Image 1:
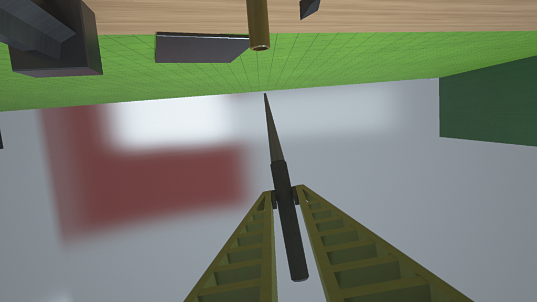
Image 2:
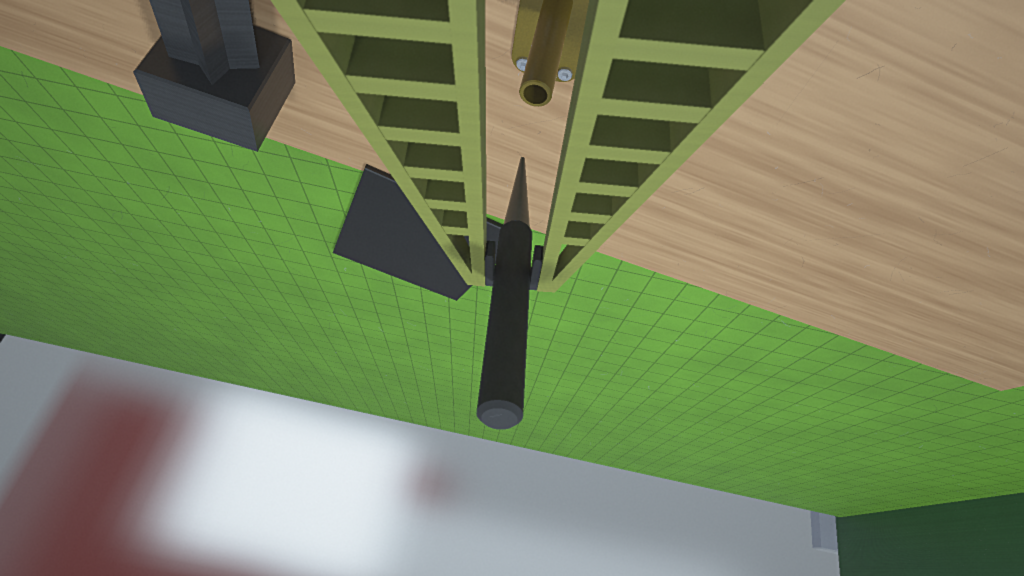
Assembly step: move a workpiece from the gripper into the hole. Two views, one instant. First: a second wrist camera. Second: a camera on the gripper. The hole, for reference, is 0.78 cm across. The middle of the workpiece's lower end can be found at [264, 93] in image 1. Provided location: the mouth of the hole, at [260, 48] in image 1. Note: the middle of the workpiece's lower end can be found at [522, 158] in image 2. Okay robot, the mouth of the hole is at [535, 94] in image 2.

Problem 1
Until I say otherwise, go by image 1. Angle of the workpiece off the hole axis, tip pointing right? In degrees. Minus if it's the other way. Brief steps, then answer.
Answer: Tip at [264, 93]
50 mm back along its center line: [282, 184]
If it were straight, that would be at [272, 183]
The difference has a component of 9.5 px right
At about 1.89 px/mm, that's 9.5 / 1.89 = 5.0 mm
Its back end leans asin(5.0 / 50) = 6° that way, so its tip points left
Final answer: -6
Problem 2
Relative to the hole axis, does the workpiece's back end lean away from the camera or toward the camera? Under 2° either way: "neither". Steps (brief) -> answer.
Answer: If it were straight, the workpiece would be seen about 85° from end-on
It's seen about 65° from end-on
Its back end leans 85 - 65 = 20° toward the camera, so its tip points away from the camera
Final answer: toward
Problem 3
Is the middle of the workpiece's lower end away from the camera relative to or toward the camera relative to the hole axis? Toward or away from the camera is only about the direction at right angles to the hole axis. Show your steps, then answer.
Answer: Image 1: tip at [264, 93], hole at [260, 48]
Image 2: tip at [522, 158], hole at [535, 94]
Let g be the gap along the axis, d the offset away from image 1's camera, and s the offset to the right in image 1
s ≈ 0.5 mm
In image 1 it looks 22.9 mm out along the axis: 0.97 g + 0.23 d = 22.9
In image 2 it looks 19.0 mm out along the axis: 0.68 g + 0.73 d - 0.06 s = 19.0
Solving: g = 22.4 mm, d = 5.2 mm
Final answer: away
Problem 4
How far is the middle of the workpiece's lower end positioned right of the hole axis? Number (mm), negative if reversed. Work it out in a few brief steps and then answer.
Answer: Tip at [264, 93], hole at [260, 48]
Gap along the axis ≈ 22.3 mm
Pushed straight in, it lands at [261, 51]
Its miss has a component of 1.0 px right
Scale that way ≈ 1.91 px/mm
Offset = 1.0 / 1.91 = 0.5 mm
Final answer: +0.5
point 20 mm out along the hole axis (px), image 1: [263, 88]
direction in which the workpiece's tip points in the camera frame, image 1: [-0.18, -0.95, 0.25]
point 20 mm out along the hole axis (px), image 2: [523, 141]
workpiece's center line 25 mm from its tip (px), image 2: [518, 203]
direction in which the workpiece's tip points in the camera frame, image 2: [0.06, -0.66, 0.75]
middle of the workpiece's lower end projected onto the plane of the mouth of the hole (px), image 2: [535, 107]
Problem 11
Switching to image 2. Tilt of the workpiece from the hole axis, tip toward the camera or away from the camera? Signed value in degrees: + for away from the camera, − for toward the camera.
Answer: +21
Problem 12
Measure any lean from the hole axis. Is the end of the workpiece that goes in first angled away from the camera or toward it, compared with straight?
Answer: away
